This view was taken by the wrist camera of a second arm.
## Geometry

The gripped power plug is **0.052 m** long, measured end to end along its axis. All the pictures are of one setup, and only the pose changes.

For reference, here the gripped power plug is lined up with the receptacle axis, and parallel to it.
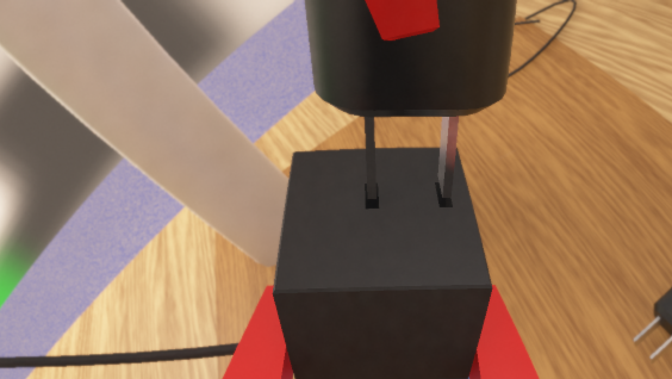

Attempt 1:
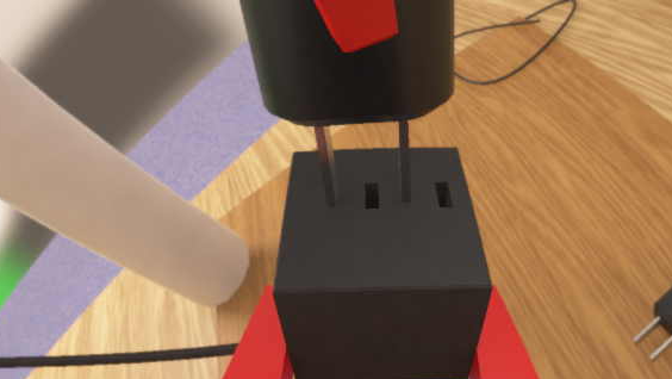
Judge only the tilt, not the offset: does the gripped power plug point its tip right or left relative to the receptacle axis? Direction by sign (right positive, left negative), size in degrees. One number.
2.9
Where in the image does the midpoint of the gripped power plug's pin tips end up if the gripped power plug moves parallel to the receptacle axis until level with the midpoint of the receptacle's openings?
[369, 196]

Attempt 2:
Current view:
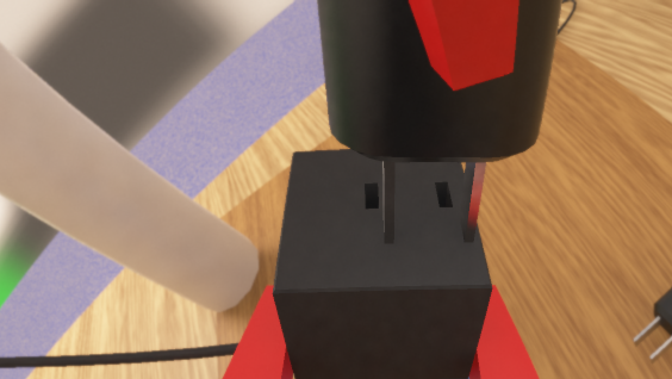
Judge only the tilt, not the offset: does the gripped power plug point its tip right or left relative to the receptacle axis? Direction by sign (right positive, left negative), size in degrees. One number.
0.0
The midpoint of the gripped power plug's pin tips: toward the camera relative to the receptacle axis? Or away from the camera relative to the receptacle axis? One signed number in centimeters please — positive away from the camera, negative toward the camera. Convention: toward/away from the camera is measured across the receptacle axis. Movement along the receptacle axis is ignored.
-0.93
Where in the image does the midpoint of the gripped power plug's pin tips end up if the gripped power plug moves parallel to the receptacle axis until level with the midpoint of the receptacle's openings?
[427, 231]

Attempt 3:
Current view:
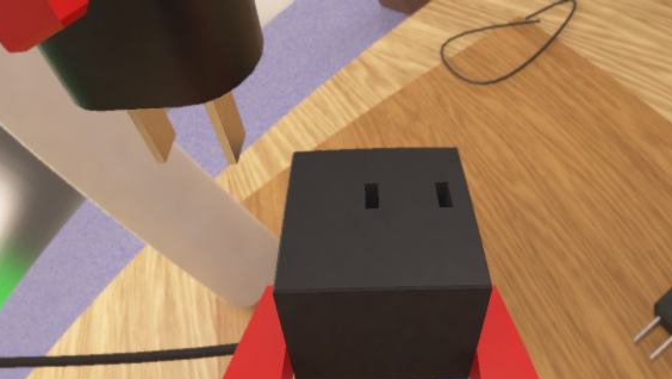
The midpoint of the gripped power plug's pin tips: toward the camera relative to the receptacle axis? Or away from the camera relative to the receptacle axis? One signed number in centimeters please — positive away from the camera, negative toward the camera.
0.43
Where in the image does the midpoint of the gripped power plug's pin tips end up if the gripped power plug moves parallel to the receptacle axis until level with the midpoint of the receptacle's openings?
[218, 205]

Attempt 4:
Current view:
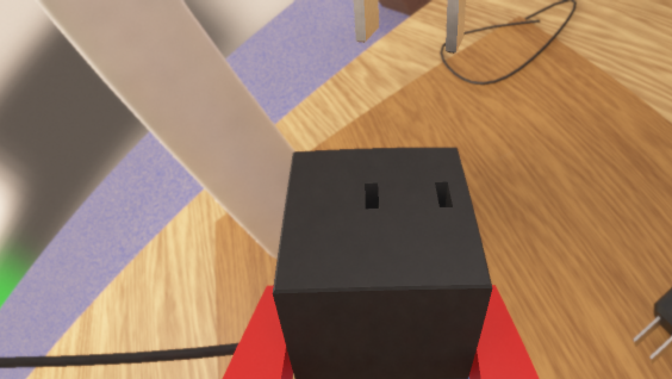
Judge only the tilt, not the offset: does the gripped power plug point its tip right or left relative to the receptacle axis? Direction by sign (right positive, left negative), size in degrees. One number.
0.0
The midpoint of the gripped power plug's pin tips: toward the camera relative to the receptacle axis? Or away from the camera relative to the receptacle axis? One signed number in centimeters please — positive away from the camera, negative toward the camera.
0.01
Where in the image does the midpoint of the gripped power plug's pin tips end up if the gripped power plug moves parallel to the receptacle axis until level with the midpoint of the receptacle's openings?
[407, 194]

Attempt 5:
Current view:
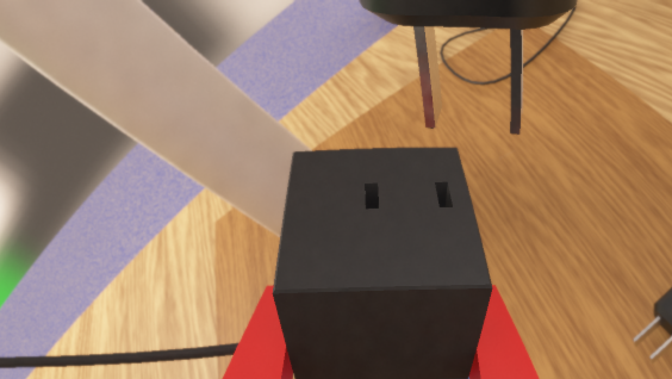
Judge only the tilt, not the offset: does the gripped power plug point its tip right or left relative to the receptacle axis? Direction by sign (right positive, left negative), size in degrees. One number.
7.0
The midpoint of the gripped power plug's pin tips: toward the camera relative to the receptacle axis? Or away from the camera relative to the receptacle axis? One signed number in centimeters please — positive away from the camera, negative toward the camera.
-0.10
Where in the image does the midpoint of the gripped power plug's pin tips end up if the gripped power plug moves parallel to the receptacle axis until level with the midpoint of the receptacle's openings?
[464, 203]

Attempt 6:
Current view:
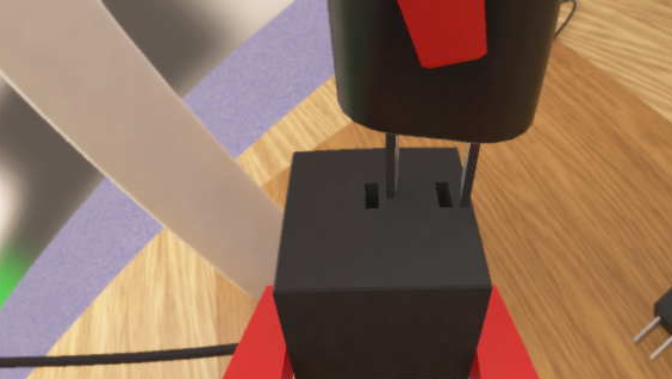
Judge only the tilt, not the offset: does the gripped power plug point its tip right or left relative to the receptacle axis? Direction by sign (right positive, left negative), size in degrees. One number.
-0.9
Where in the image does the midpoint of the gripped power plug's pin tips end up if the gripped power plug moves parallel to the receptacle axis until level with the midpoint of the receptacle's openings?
[428, 194]

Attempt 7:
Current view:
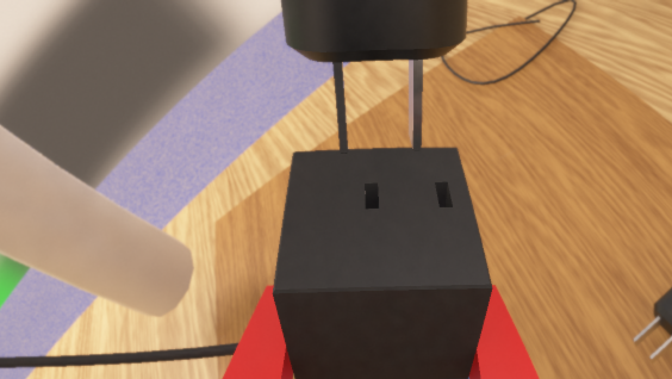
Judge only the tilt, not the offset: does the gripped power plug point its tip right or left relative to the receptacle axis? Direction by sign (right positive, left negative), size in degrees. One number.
0.4
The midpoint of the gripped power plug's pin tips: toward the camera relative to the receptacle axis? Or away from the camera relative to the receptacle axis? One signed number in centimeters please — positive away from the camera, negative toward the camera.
0.72
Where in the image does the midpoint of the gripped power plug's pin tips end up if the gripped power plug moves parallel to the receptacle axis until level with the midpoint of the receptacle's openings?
[380, 170]
